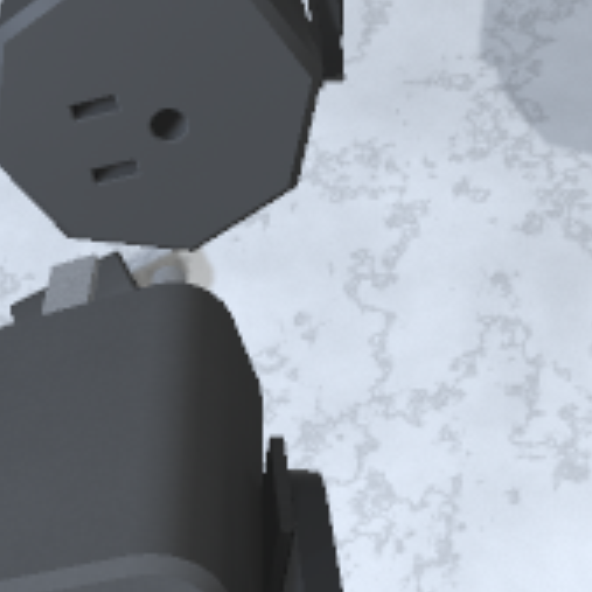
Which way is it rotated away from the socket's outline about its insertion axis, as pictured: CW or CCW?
CCW
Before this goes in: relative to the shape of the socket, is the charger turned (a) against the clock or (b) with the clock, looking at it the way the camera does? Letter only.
a
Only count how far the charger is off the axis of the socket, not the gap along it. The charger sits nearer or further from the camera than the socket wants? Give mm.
Nearer, 2.4 mm.
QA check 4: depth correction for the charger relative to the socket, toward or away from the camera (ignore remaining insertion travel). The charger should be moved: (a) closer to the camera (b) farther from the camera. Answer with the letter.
b
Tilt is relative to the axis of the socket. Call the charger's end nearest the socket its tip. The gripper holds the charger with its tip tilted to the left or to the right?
The tip is tilted to the right.
